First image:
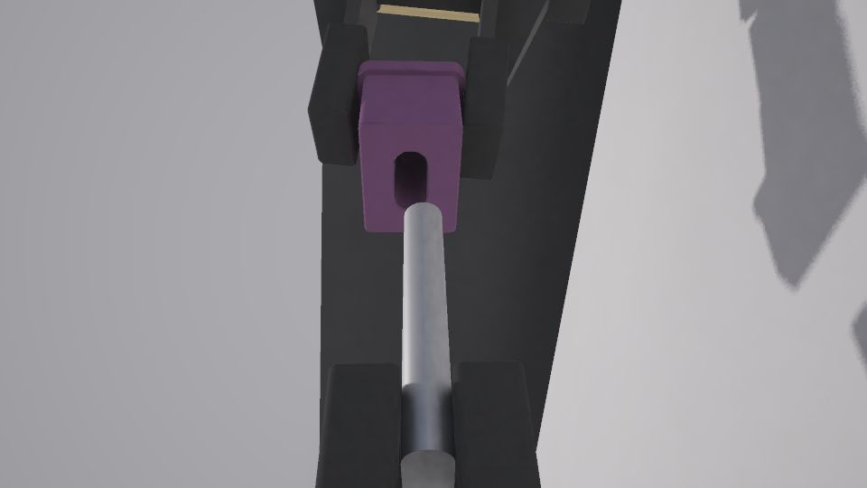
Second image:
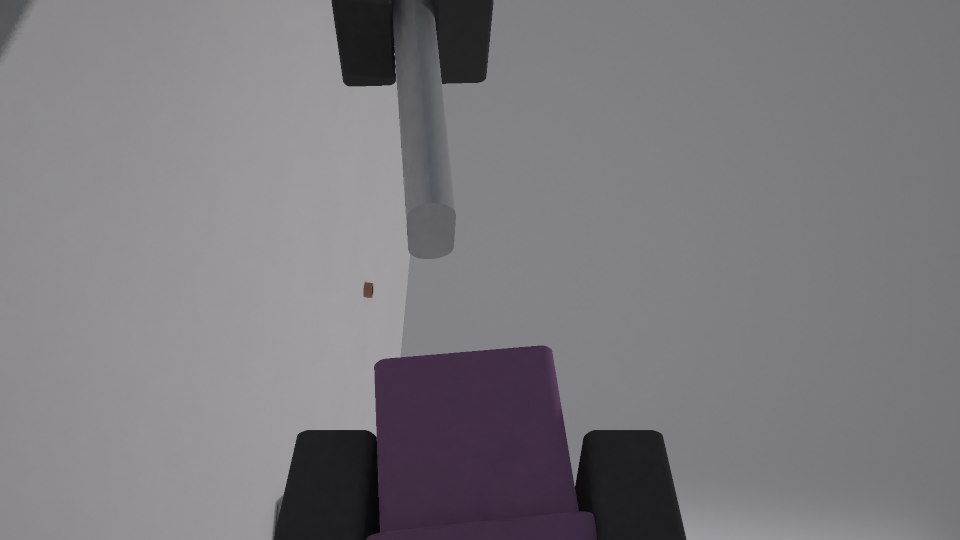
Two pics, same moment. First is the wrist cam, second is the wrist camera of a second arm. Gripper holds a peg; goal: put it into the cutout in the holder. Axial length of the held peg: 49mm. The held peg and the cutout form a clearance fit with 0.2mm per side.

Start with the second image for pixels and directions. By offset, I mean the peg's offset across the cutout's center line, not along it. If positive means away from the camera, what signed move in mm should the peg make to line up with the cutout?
+5.5 mm
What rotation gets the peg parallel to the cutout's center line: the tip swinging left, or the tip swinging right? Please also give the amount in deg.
0°
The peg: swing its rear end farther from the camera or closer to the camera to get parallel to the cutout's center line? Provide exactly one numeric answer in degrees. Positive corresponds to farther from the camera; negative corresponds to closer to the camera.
1
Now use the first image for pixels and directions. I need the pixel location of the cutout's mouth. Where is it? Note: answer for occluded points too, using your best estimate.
x=410, y=182
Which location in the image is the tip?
x=423, y=235
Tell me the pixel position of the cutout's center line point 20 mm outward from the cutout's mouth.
x=410, y=244
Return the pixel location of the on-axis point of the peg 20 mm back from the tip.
x=424, y=315
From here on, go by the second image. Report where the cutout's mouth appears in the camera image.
x=462, y=393
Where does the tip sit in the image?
x=431, y=233
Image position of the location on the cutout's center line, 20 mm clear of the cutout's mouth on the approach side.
x=449, y=267
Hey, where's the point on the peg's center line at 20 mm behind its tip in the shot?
x=421, y=126
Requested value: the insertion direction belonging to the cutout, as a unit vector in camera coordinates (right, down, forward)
[0.11, 0.87, -0.48]
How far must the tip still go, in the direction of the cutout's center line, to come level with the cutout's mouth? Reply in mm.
23.1 mm
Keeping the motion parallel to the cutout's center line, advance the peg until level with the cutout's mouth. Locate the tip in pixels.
x=443, y=381
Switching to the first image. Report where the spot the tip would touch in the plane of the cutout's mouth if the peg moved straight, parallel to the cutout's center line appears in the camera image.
x=422, y=162
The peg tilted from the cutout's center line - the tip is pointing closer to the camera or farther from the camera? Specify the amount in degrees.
1° farther
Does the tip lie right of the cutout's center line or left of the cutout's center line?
Right
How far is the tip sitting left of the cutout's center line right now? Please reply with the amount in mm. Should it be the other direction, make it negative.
-2.6
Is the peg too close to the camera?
Yes.
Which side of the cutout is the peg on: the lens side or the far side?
the lens side
